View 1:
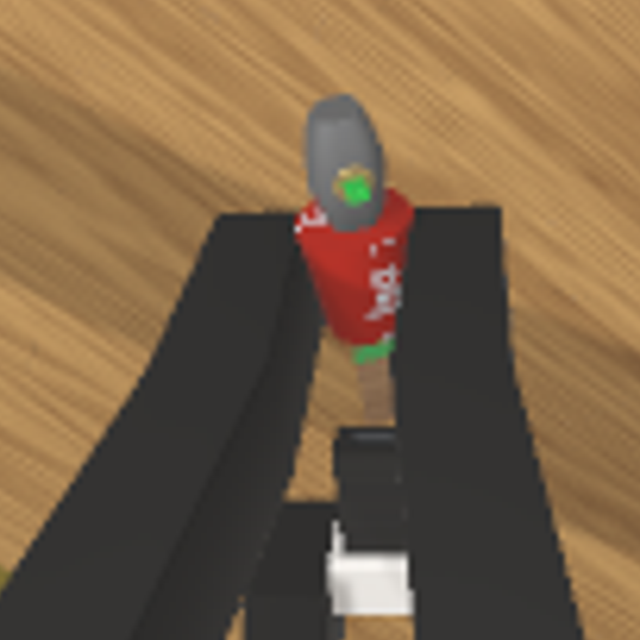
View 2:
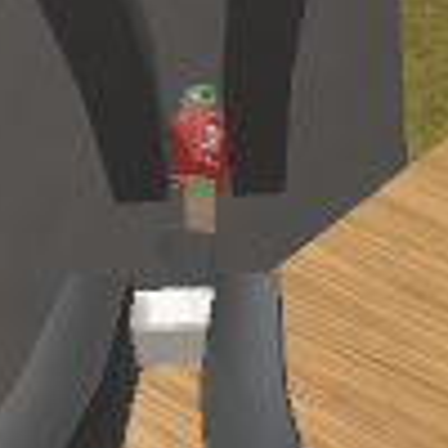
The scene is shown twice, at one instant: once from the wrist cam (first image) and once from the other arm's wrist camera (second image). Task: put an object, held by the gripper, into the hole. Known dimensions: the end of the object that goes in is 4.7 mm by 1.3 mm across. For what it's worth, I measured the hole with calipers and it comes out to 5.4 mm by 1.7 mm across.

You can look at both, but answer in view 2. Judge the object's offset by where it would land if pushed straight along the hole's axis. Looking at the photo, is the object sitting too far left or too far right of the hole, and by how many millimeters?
Too far right, 2 mm

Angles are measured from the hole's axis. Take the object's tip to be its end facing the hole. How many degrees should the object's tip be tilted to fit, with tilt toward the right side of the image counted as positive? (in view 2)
-3°

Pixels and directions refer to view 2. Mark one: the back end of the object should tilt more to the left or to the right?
right

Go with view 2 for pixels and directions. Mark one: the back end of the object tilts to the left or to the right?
left

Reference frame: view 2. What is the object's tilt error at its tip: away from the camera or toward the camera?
The tip is off by 3° away from the camera.

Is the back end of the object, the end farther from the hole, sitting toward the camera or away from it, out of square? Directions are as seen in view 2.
Toward the camera
